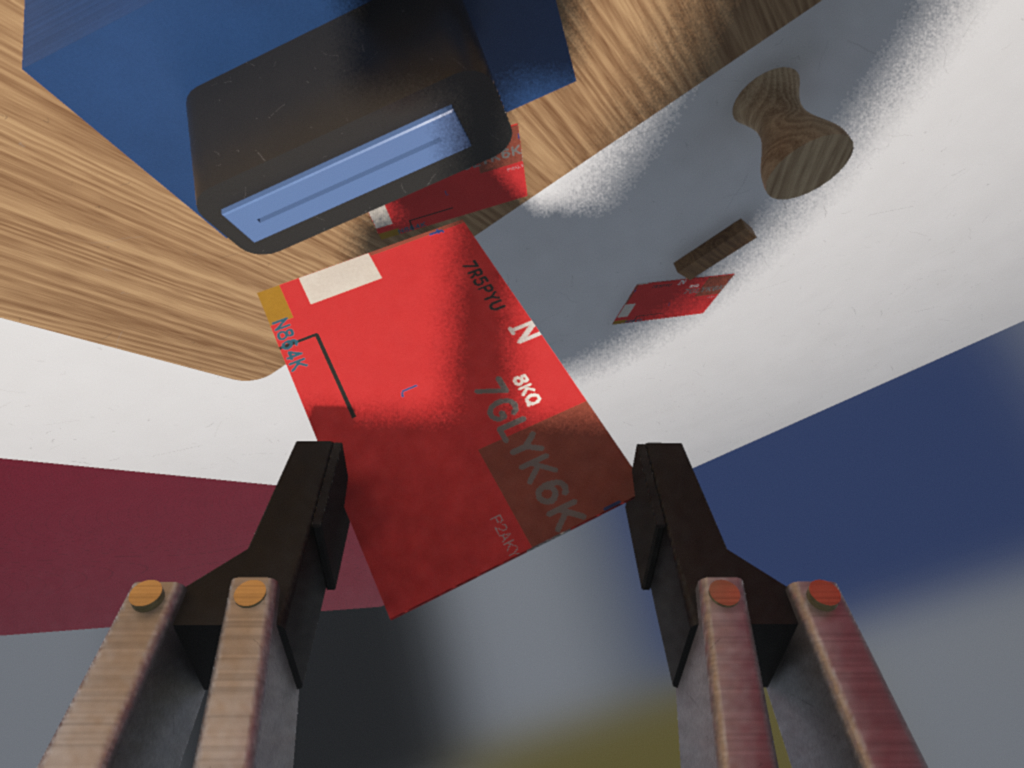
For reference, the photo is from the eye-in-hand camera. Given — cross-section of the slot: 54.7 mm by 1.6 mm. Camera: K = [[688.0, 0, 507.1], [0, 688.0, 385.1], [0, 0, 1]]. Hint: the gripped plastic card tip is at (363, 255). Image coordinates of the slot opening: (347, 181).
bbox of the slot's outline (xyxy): [259, 138, 439, 221]
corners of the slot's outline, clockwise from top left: (259, 218), (437, 138), (439, 142), (262, 221)
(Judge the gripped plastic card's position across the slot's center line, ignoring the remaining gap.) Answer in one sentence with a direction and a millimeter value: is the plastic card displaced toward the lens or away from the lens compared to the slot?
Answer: It is displaced 1.5 mm toward the lens.
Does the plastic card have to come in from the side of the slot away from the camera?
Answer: No
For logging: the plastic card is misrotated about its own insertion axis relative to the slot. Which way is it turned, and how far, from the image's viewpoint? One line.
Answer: clockwise 19 degrees
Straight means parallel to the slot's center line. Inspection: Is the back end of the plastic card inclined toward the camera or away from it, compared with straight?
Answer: The back end is inclined 8° toward the camera.
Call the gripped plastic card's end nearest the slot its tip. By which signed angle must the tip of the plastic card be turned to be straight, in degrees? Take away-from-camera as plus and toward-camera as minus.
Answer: -8°
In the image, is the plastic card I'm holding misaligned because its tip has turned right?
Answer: No
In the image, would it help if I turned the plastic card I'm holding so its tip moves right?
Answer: Yes
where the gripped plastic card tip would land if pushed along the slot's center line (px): (346, 177)
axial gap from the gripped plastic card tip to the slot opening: 26.1 mm
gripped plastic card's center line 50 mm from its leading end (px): (446, 406)
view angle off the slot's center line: 47°
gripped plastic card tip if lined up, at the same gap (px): (365, 259)
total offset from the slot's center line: 1.5 mm
